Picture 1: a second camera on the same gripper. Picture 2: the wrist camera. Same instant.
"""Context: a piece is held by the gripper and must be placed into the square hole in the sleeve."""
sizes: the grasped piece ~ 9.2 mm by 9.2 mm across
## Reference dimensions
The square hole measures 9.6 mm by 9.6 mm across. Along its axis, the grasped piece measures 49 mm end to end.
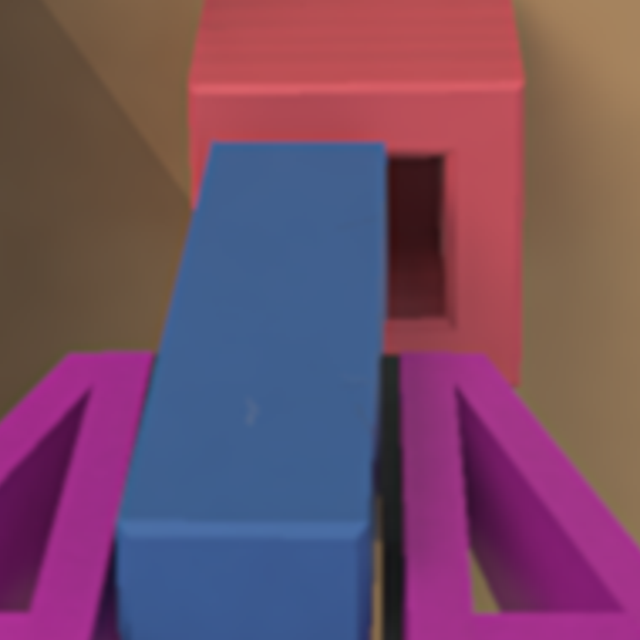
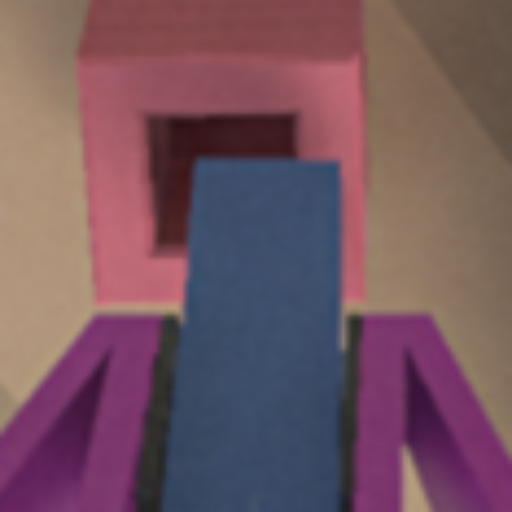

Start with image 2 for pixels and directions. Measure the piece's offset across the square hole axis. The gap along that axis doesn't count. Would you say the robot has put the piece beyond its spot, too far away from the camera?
Yes
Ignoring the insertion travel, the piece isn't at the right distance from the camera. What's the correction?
Bring it closer to the camera.
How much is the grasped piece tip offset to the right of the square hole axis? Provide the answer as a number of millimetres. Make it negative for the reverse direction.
3.3
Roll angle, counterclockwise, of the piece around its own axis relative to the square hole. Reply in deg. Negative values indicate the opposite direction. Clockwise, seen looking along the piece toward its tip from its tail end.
-1
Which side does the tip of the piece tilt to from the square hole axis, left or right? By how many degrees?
1° left
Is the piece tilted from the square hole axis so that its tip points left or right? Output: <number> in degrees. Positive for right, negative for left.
-1
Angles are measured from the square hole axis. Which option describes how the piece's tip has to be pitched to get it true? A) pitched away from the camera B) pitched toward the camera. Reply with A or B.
A
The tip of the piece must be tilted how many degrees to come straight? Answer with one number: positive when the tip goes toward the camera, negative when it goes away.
-3°
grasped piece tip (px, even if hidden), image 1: [299, 221]
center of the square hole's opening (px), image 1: [358, 242]
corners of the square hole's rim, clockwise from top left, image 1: [268, 160], [446, 158], [446, 322], [272, 324]
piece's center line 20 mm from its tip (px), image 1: [281, 356]
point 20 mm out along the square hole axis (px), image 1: [356, 397]
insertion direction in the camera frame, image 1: [0.00, -0.41, 0.91]
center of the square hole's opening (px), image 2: [223, 185]
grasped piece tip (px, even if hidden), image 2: [271, 219]
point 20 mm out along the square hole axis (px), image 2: [202, 337]
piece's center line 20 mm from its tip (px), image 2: [262, 389]
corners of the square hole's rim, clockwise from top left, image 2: [144, 118], [294, 117], [299, 250], [153, 251]
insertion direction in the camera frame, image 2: [0.00, -0.48, 0.87]
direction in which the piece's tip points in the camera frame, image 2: [-0.02, -0.53, 0.85]
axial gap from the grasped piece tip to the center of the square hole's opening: 1.4 mm
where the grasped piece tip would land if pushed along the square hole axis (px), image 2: [272, 209]
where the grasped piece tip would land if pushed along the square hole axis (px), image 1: [300, 212]
